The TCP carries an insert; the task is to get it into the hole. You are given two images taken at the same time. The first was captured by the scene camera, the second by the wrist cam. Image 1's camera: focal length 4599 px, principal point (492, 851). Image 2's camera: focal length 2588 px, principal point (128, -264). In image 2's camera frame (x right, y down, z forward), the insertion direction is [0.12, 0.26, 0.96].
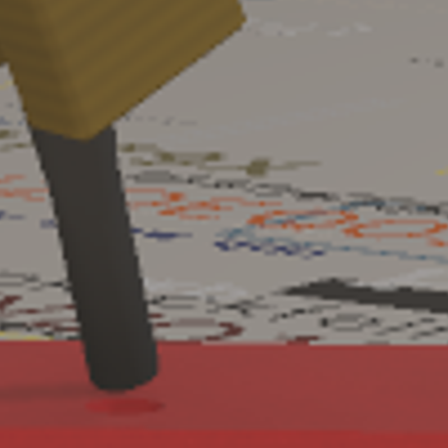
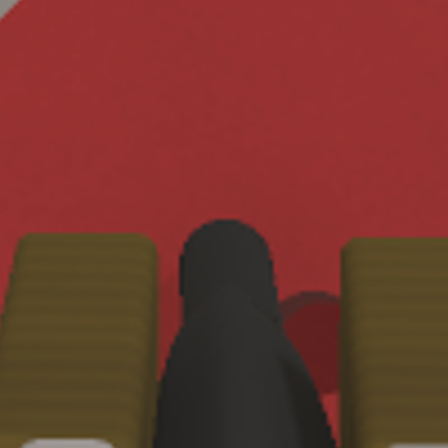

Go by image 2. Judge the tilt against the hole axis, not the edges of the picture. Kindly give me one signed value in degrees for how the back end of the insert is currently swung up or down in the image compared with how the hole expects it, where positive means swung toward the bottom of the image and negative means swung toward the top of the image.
+19°

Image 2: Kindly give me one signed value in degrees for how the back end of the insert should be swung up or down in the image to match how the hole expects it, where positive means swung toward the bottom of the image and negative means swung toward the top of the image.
-19°

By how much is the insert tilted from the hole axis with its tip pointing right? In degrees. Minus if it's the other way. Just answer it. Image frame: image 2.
-6

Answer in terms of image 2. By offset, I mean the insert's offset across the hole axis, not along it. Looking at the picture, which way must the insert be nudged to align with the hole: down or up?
Down

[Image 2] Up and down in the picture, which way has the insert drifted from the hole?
Up
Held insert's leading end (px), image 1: (125, 374)
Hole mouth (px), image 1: (124, 406)
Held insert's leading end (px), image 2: (225, 263)
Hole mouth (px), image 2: (314, 343)
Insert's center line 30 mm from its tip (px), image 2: (241, 421)
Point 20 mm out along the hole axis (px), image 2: (295, 331)
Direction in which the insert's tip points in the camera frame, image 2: [0.01, -0.07, 1.00]
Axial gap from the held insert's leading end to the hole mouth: 1.2 mm
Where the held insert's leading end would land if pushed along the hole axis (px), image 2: (227, 264)
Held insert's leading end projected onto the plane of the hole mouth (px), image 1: (125, 389)

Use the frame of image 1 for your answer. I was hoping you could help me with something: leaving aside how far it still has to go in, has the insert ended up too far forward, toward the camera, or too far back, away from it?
back

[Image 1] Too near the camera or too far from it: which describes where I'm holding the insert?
Too far from it.
